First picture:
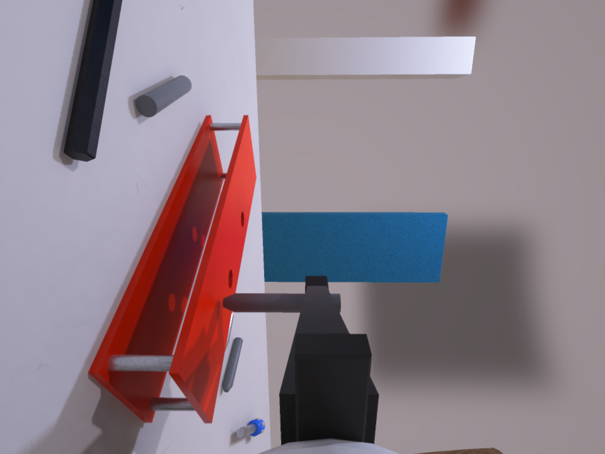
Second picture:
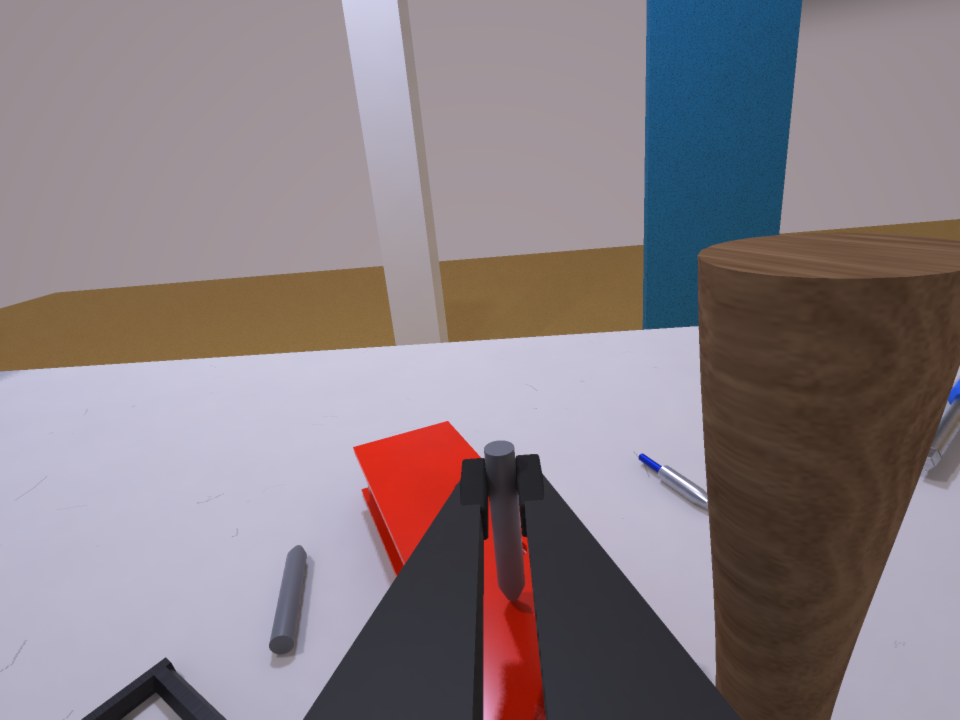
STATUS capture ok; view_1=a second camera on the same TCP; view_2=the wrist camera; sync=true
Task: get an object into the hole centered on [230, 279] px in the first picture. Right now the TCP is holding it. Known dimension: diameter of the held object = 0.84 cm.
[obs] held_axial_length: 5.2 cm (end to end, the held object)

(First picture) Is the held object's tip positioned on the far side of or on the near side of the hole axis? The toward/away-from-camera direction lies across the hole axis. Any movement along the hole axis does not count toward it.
near side
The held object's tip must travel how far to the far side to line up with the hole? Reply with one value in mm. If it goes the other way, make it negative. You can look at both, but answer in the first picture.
+21
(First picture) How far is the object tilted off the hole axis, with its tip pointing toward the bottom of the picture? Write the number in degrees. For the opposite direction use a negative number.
0
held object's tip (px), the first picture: (223, 302)
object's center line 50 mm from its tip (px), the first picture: (335, 303)
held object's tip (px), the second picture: (512, 595)
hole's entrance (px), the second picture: (513, 549)
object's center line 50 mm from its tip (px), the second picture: (499, 454)
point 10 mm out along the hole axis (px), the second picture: (511, 525)
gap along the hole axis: 2 mm
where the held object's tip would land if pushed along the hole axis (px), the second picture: (513, 601)
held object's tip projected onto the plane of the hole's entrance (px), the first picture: (219, 302)
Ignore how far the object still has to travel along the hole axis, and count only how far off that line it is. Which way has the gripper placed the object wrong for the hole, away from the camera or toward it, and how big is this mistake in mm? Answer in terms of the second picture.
Toward the camera, 23 mm.
